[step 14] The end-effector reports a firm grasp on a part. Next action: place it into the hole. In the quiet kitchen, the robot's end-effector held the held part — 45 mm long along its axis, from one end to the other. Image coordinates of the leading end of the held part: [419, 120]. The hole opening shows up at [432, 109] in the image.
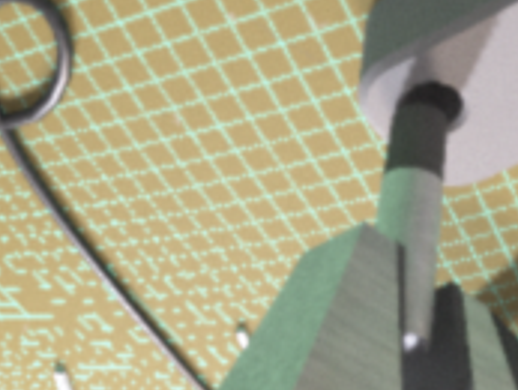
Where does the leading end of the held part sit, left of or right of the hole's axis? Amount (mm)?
2 mm left
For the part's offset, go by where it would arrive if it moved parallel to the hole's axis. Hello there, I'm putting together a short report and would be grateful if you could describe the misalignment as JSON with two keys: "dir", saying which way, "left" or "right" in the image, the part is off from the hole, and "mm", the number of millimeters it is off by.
{"dir": "left", "mm": 2}
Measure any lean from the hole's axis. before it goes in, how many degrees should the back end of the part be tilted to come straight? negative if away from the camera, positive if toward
+10°
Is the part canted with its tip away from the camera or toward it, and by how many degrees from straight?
Tip toward the camera, 10°
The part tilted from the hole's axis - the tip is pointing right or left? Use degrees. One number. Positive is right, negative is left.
6
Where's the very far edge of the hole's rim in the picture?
[433, 132]
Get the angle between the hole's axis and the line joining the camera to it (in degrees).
39
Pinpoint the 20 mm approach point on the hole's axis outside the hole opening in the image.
[436, 186]
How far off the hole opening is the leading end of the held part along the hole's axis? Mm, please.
1 mm
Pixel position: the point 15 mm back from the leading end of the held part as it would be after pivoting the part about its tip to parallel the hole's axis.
[420, 177]
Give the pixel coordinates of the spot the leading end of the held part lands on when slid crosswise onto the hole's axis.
[433, 113]
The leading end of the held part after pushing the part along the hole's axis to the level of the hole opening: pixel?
[419, 117]
